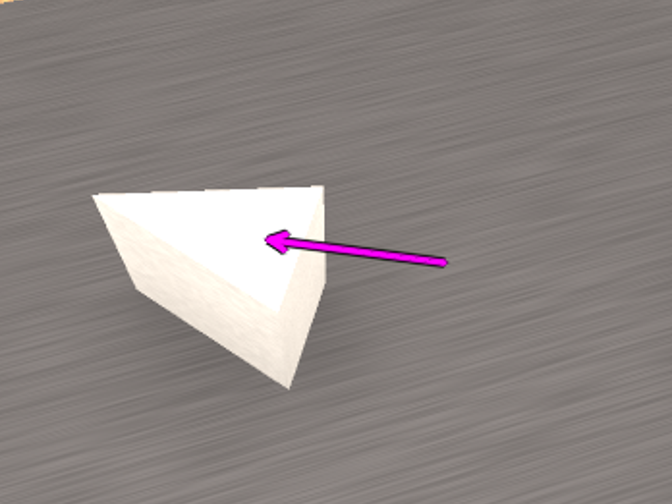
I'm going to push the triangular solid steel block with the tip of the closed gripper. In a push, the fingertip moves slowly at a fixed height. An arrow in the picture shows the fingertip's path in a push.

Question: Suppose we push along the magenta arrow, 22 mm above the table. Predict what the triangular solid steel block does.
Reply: It slides, and turns counterclockwise by about 45° (seen from above).
